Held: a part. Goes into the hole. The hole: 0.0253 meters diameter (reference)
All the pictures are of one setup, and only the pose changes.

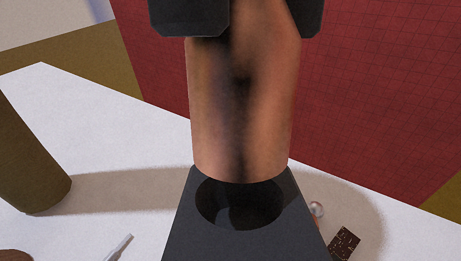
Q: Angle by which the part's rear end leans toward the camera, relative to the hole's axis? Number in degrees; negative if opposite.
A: 0.0
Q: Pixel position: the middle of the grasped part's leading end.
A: [240, 156]
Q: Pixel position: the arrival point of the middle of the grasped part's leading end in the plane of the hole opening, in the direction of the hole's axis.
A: [239, 194]
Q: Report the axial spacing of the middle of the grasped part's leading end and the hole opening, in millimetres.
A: 12.4 mm

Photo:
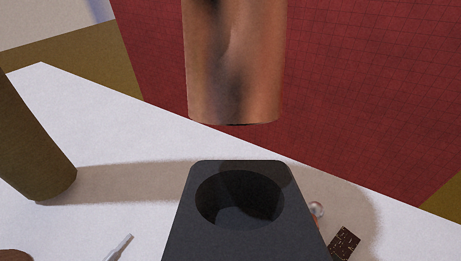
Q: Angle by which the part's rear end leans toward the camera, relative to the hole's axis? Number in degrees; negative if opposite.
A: -7.4
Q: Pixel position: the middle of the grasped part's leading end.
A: [234, 115]
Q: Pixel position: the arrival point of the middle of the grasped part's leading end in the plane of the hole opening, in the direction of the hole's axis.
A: [234, 183]
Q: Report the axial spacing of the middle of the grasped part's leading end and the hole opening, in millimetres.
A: 22.2 mm

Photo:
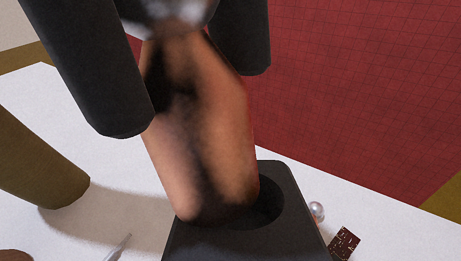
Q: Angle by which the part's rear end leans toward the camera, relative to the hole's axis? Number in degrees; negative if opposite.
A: 7.5
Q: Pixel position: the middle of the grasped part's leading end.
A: [215, 189]
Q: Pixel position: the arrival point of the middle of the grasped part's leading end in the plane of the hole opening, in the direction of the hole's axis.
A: [216, 196]
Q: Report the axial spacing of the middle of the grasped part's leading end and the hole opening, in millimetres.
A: 2.6 mm

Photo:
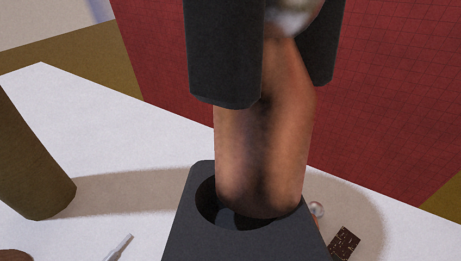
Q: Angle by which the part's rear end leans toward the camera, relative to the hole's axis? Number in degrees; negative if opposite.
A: 0.7
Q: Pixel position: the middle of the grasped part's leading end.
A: [257, 187]
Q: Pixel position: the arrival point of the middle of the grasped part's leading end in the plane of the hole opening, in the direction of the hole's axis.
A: [257, 190]
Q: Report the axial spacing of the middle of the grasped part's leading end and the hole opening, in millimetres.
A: 1.2 mm

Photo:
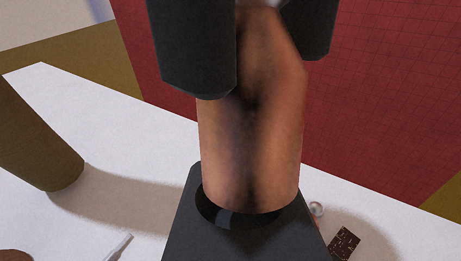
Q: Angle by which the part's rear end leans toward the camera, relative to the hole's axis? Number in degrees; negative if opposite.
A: -3.8
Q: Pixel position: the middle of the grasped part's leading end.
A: [249, 183]
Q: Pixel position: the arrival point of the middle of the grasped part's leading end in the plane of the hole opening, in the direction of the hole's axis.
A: [248, 201]
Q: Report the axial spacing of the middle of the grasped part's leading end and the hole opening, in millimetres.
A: 6.1 mm

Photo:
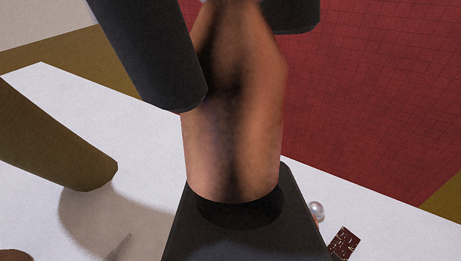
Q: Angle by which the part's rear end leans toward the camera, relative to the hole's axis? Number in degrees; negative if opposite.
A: 0.1
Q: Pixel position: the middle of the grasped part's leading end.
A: [232, 173]
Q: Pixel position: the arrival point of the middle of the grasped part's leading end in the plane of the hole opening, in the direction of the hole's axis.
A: [232, 195]
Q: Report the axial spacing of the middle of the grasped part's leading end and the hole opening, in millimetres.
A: 7.4 mm

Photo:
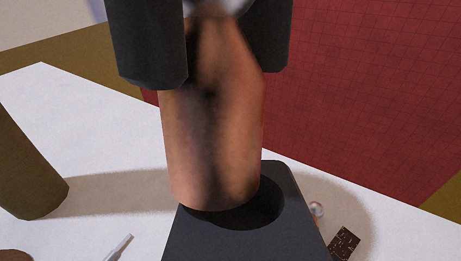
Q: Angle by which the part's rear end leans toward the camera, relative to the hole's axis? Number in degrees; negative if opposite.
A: 0.0
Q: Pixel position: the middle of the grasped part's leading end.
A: [215, 180]
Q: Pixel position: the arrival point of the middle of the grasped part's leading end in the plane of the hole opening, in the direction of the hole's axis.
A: [215, 194]
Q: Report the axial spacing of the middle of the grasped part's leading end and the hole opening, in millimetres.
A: 4.7 mm

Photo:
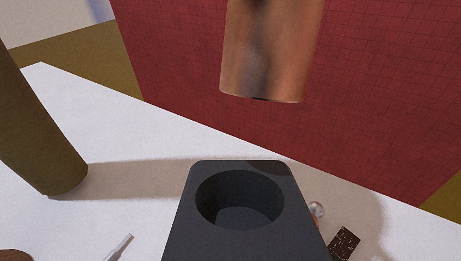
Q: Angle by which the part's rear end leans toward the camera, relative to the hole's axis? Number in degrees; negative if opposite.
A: -7.2
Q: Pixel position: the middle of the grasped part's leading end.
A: [260, 95]
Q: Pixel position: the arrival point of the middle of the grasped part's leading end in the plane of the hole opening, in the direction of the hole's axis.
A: [256, 170]
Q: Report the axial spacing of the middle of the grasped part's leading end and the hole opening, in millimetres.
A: 26.0 mm
